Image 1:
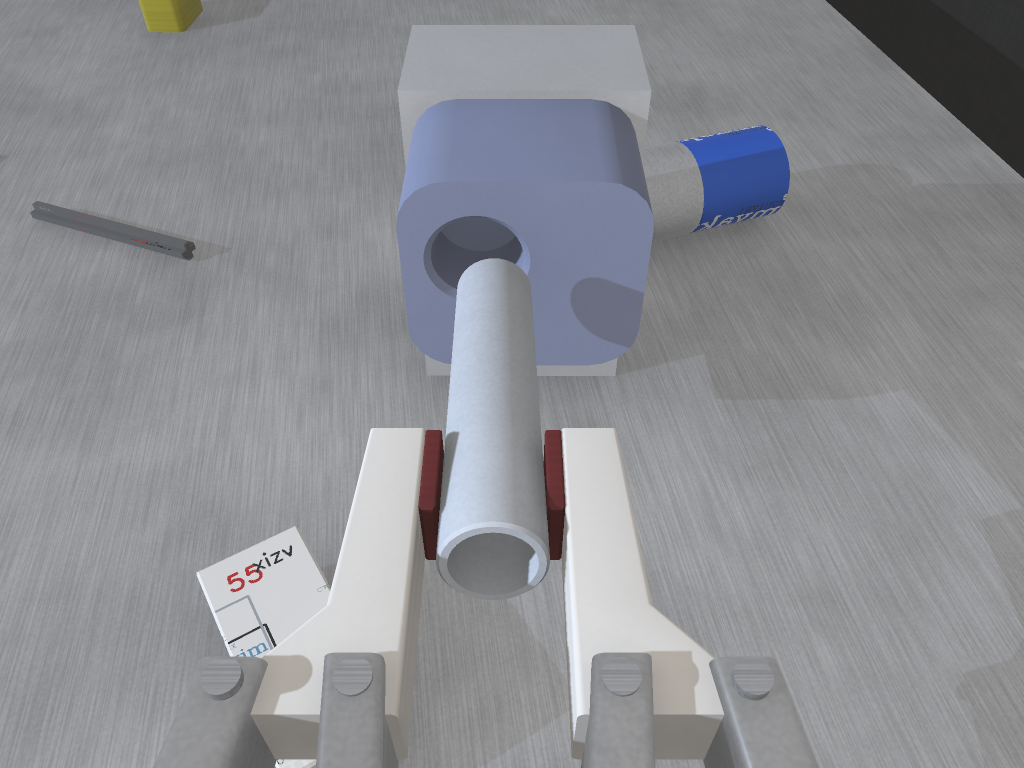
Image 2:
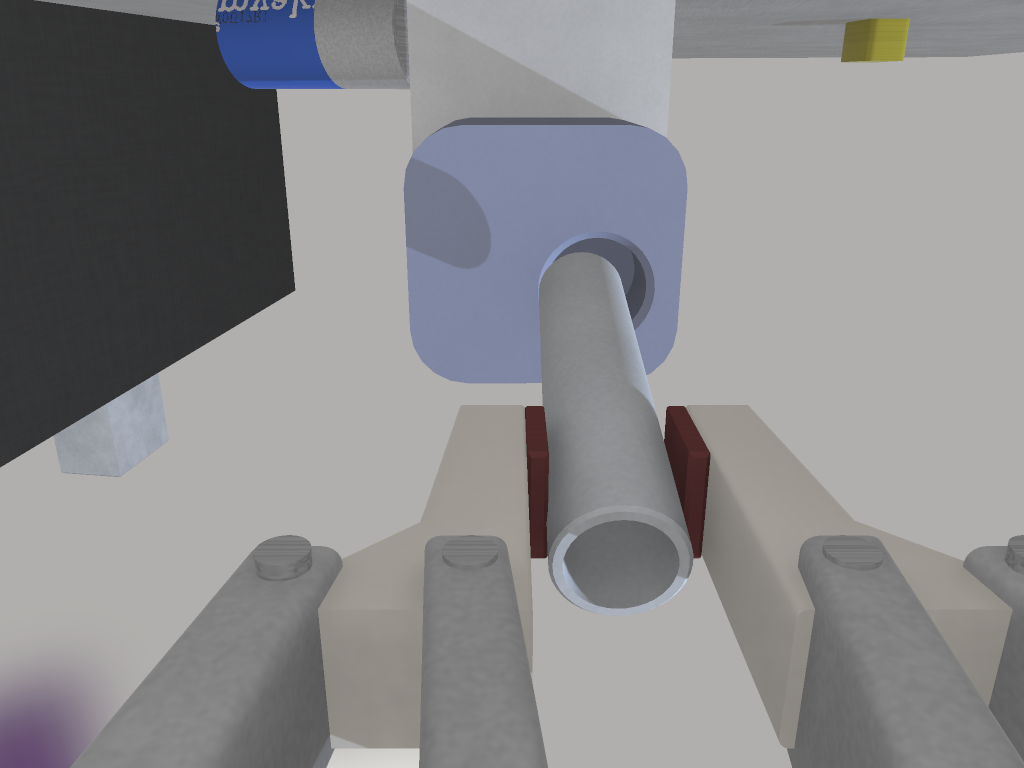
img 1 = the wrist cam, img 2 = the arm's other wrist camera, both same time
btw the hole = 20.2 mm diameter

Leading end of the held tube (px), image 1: [494, 291]
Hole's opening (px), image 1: [476, 261]
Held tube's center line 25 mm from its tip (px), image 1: [493, 358]
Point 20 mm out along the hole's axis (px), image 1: [473, 321]
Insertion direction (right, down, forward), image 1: [0.00, -0.71, 0.70]
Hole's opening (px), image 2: [596, 290]
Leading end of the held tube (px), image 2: [580, 291]
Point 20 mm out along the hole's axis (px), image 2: [607, 317]
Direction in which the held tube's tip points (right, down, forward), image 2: [0.02, -0.49, 0.87]
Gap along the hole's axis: 8 mm
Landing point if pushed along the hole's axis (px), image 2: [577, 281]
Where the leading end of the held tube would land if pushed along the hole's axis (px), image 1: [494, 267]
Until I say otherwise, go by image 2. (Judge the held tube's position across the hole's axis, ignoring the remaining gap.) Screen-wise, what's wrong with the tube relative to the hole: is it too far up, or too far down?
It's too far up on the screen.
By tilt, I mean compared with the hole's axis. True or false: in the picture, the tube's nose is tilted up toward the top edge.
True
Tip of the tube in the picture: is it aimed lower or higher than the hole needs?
higher
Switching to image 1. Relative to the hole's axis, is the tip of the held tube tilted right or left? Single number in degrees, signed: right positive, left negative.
-0.5
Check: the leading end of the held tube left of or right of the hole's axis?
Right
